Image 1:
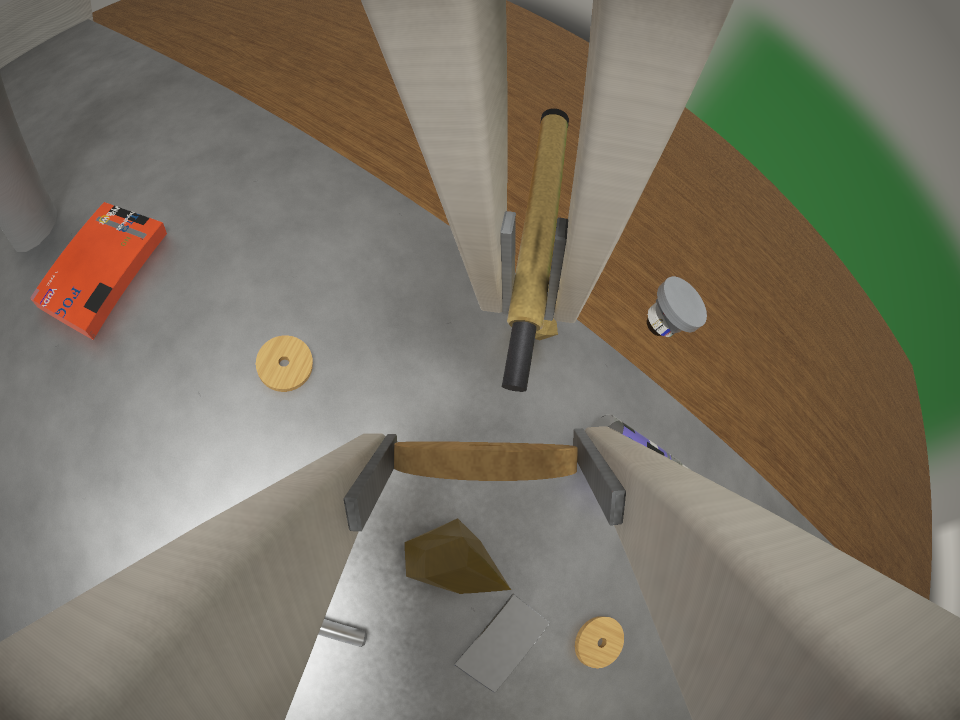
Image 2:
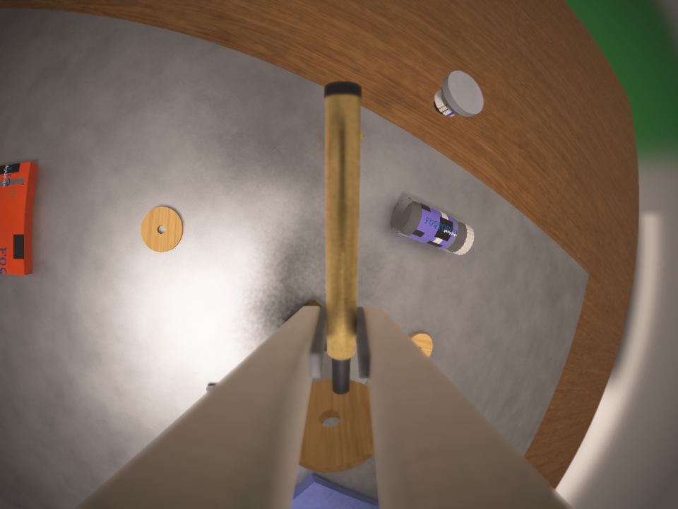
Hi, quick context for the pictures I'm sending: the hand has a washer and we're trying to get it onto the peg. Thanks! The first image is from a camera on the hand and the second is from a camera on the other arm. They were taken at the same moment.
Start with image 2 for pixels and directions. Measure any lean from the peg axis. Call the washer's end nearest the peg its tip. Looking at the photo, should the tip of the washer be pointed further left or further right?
It should be pointed further right.

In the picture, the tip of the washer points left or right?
left

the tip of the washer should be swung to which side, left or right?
right

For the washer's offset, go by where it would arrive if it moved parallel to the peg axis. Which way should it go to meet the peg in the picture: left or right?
Right

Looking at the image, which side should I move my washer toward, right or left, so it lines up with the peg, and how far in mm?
Right, 4.1 mm

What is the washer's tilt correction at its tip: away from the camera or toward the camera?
The tip needs 6.9° away from the camera.

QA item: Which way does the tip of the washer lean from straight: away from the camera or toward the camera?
The tip leans 6.9° toward the camera.

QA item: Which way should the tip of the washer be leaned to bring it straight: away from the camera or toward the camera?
The tip should be leaned 6.9° away from the camera.

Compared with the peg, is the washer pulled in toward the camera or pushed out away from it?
Pulled in

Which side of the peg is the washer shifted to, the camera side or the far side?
The camera side, 1.4 mm.
